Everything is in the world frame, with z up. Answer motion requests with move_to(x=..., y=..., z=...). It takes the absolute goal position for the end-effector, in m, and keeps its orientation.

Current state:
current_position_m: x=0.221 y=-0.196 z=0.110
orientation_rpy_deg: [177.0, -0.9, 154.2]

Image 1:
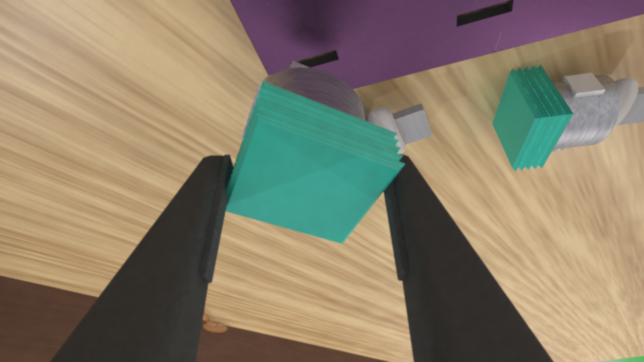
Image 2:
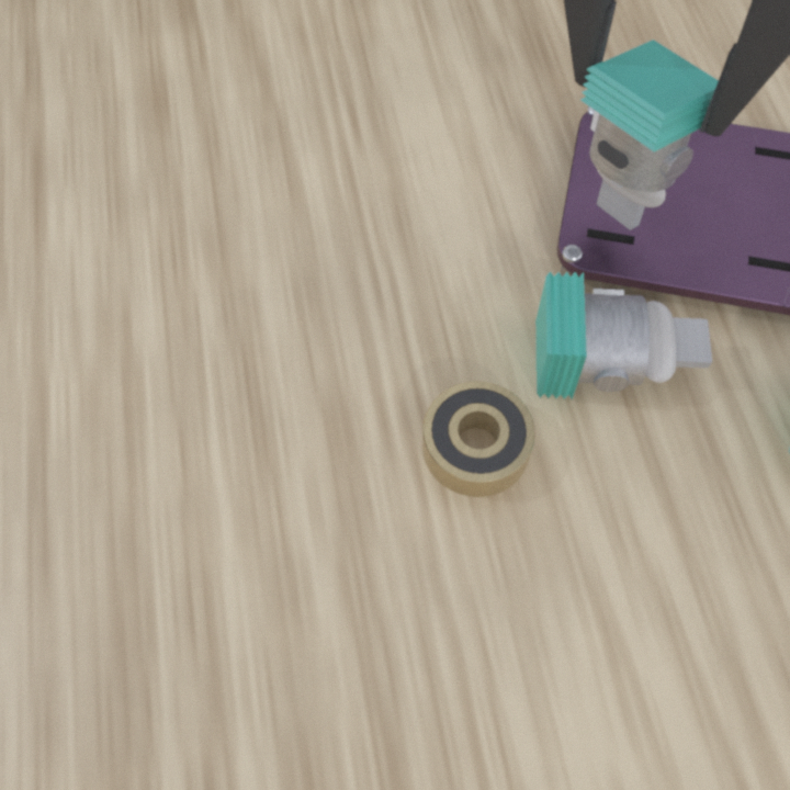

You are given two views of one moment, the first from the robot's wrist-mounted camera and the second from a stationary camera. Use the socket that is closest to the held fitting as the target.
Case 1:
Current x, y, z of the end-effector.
x=0.221 y=-0.196 z=0.110

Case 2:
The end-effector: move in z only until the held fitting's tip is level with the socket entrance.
move_to(x=0.221, y=-0.196, z=0.100)

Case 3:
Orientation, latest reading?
[177.0, -0.9, 154.2]
